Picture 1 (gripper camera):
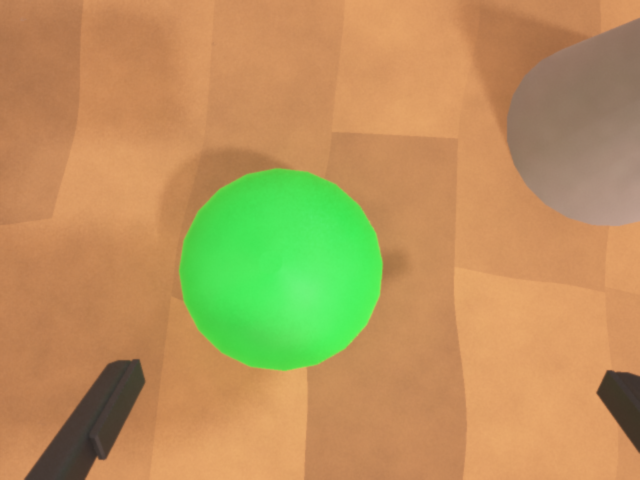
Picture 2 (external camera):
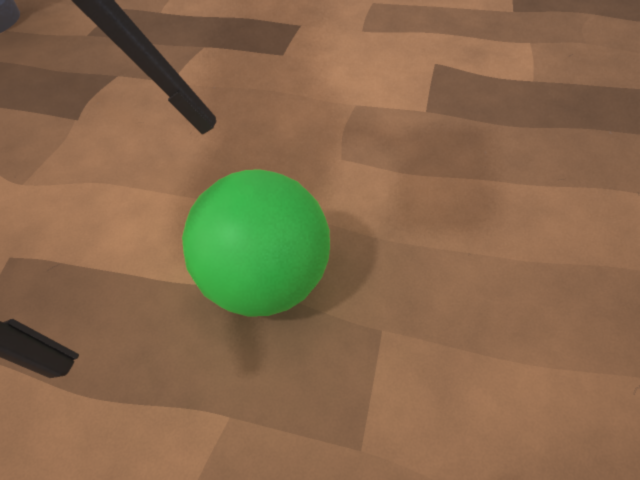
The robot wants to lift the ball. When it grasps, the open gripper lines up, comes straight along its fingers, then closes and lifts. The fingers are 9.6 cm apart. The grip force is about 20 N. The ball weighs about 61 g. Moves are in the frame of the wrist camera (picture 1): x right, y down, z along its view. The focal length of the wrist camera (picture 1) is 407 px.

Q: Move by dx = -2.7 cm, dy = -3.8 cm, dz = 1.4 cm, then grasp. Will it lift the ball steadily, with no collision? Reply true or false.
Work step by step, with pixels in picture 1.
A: Open fingertips: (58, 199) and (450, 206)
Their height above the table: 5.2 cm
Way in: clear.
The fingers overlap it by 0.8 cm from their tips.
They meet a corner or a slope.
That's too steep for friction to hold.
Answer: false

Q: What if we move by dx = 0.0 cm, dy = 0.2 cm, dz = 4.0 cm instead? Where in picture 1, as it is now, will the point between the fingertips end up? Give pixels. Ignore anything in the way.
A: (354, 338)

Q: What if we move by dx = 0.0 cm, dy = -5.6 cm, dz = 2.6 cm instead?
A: (358, 138)

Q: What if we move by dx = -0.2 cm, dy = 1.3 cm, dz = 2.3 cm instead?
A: (351, 393)

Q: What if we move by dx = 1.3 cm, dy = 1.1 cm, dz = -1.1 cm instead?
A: (448, 453)

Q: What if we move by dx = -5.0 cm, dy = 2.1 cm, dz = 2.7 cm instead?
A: (175, 419)

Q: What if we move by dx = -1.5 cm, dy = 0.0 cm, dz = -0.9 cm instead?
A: (296, 392)

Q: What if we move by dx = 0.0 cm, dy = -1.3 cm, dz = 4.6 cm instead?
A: (352, 287)
